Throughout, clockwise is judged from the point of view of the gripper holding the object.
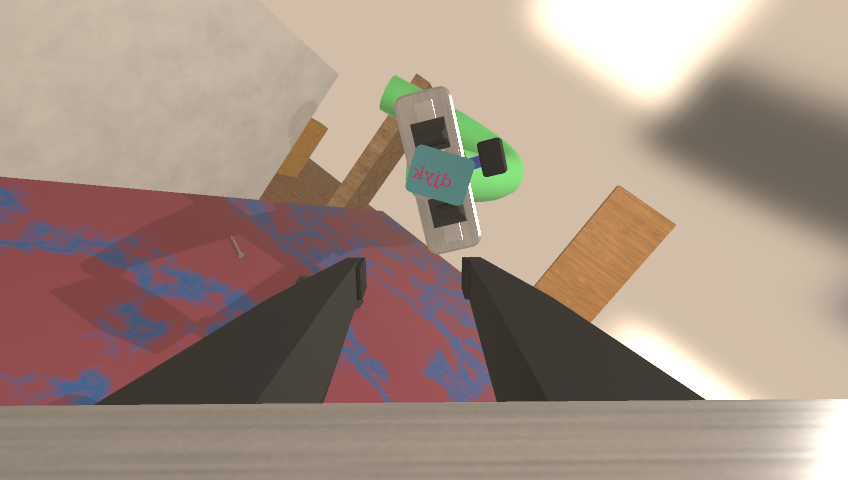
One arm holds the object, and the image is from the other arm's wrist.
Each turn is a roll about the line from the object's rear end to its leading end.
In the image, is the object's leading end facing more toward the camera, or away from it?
Toward
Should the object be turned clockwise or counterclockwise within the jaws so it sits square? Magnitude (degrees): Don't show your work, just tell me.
Clockwise, 30°
